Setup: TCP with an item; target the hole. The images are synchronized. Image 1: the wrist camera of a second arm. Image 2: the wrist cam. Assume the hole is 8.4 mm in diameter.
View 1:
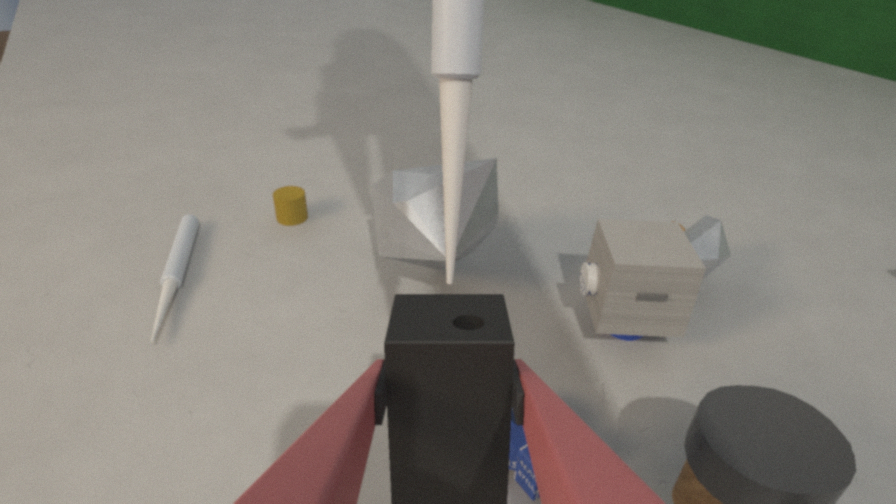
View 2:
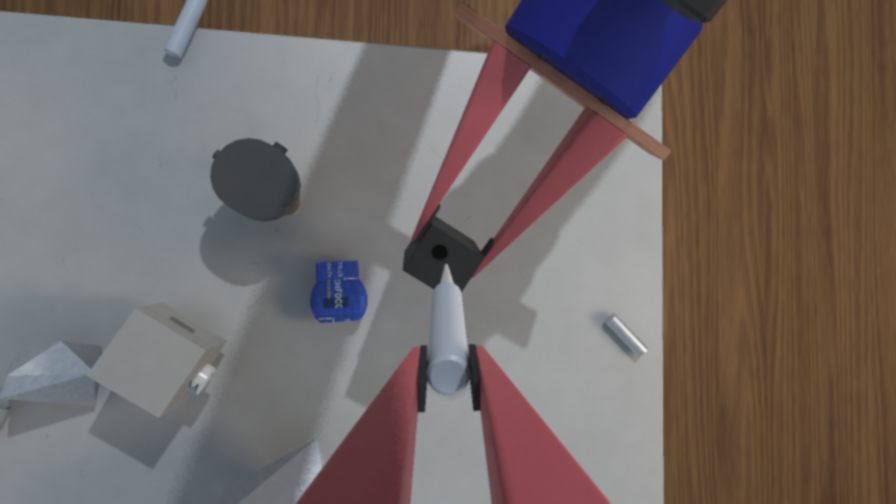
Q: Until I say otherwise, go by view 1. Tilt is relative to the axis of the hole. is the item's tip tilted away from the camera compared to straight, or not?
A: no

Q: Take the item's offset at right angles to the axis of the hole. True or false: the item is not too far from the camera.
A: False

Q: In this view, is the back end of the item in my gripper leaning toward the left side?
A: No

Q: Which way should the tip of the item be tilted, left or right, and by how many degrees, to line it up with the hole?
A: Right, 2 degrees

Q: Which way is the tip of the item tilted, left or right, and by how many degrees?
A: Left, 2 degrees

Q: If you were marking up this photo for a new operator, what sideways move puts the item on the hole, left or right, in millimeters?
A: Right, 5 mm

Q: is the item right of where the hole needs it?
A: no
